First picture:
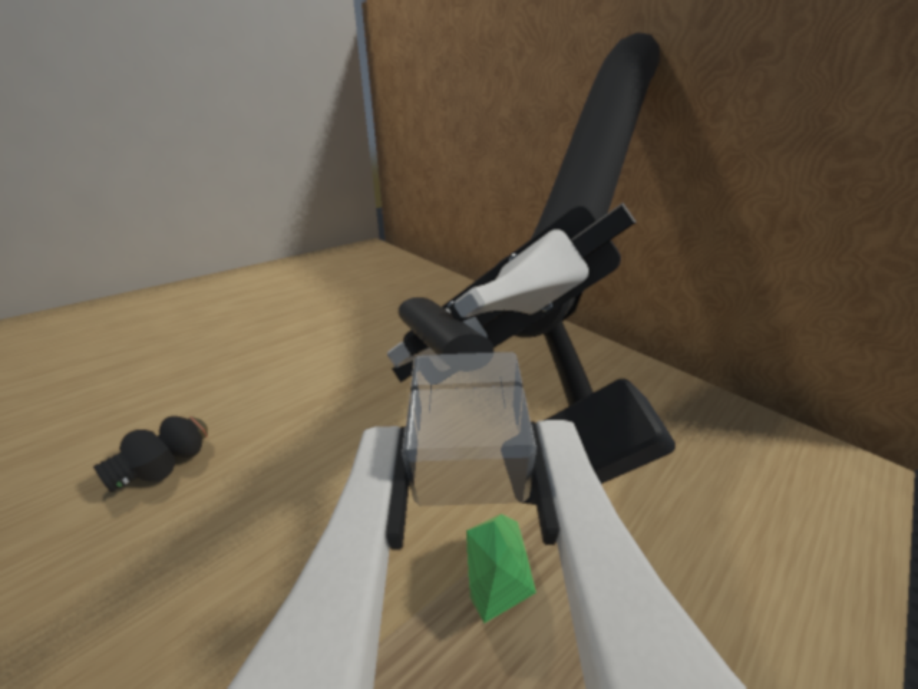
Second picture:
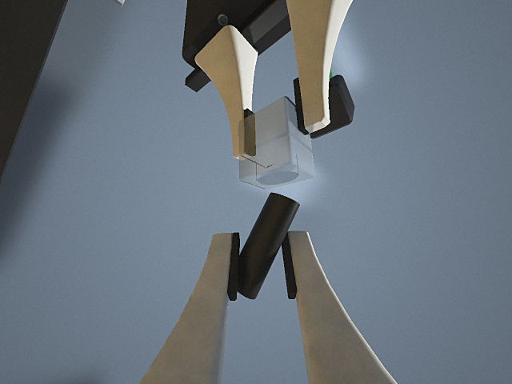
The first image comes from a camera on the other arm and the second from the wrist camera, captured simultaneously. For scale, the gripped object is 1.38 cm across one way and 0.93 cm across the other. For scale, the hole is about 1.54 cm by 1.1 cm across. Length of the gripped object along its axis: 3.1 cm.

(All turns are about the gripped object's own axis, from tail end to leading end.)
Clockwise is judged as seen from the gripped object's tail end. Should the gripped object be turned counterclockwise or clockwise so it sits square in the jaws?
Counterclockwise
